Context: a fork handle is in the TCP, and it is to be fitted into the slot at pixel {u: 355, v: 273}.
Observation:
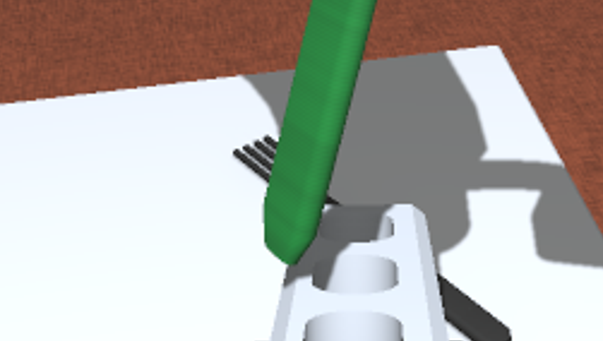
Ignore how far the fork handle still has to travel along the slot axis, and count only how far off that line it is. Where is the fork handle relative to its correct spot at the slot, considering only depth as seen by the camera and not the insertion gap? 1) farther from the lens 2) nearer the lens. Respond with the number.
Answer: 2

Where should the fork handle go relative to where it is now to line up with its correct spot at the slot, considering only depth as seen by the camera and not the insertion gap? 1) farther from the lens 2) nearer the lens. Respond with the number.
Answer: 1

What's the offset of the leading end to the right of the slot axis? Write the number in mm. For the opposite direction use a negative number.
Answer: -8.2

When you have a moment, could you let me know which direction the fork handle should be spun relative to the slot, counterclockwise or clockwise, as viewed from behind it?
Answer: Clockwise

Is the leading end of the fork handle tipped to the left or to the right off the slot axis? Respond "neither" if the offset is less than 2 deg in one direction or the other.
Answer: Left

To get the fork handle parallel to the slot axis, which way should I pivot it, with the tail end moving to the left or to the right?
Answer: Left

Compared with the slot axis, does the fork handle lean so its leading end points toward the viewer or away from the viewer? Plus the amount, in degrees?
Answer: 4 deg away

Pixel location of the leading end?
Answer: [280, 254]

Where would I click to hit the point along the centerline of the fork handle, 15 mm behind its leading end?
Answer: [313, 123]

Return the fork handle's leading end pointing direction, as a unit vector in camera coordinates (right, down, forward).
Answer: [-0.24, 0.90, 0.36]

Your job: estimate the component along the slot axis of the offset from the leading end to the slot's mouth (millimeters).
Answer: 2.8

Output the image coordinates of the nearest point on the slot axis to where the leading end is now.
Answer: [355, 249]

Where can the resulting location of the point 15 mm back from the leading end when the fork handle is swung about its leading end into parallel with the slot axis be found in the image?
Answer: [277, 117]

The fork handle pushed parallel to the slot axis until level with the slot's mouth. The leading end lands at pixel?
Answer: [281, 279]
